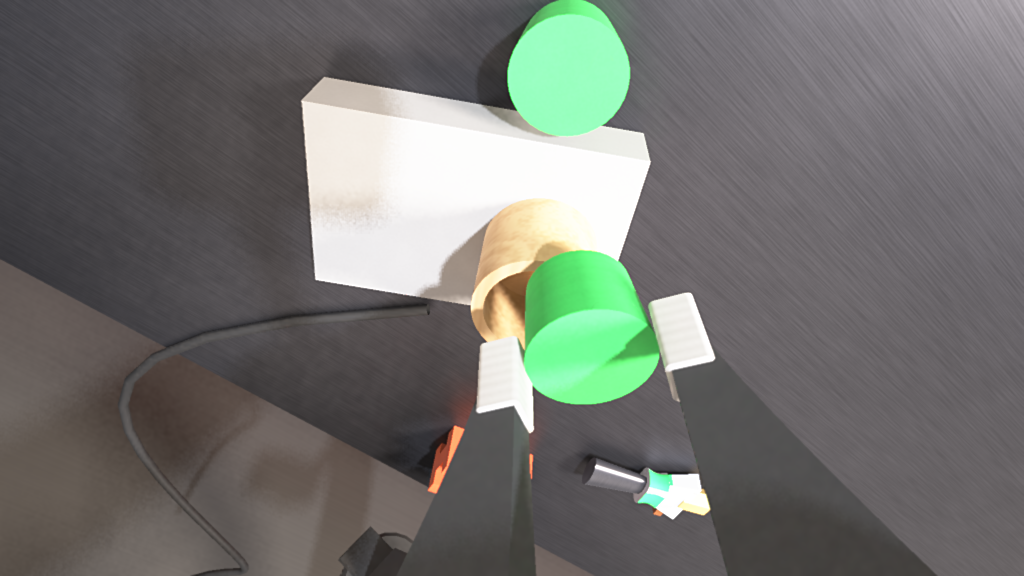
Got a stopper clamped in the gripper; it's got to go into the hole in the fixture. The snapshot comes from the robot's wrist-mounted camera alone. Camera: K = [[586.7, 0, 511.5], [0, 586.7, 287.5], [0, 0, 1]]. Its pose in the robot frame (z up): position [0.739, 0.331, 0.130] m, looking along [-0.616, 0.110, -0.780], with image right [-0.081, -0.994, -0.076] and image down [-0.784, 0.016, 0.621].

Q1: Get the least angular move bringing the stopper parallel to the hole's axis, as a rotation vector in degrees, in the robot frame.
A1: [-7, 1, 0]

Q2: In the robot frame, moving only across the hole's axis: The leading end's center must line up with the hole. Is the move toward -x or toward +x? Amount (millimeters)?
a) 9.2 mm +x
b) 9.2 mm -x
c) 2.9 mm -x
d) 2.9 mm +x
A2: b

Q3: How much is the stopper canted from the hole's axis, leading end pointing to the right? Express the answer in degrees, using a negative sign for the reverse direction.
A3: -7

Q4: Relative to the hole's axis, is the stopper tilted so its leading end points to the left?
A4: yes

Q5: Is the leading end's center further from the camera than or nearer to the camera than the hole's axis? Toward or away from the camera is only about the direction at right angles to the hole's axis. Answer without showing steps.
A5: nearer

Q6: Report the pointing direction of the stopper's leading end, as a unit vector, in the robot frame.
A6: [0.02, 0.12, -0.99]
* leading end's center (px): (577, 292)
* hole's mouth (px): (535, 313)
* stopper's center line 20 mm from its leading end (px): (589, 350)
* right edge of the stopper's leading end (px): (629, 289)
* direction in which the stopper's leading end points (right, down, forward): [-0.04, -0.63, 0.77]
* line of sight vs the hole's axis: 41°
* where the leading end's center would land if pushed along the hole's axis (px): (577, 284)
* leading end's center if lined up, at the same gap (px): (535, 320)
